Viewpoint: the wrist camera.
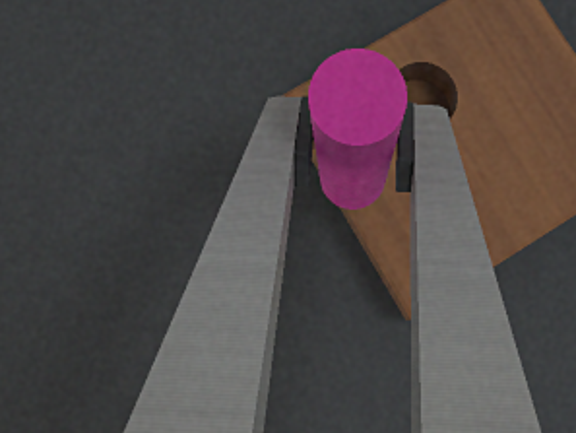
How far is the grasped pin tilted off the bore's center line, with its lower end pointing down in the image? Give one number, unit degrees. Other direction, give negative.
0
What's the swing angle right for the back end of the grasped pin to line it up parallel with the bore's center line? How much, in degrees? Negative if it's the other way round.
0
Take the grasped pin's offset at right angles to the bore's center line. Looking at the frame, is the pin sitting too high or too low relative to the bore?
Too low
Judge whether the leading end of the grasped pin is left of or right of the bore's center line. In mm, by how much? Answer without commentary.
Left, 15.1 mm
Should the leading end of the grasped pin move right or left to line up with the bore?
Right
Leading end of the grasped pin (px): (353, 176)
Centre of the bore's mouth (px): (421, 96)
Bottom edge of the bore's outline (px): (422, 132)
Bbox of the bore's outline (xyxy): [386, 62, 457, 132]
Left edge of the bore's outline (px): (385, 96)
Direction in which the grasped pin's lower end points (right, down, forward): [-0.04, 0.29, 0.96]
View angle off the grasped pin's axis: 8°
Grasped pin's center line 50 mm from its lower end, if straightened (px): (353, 131)
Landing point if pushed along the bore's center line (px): (352, 183)
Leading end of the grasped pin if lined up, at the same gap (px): (425, 86)
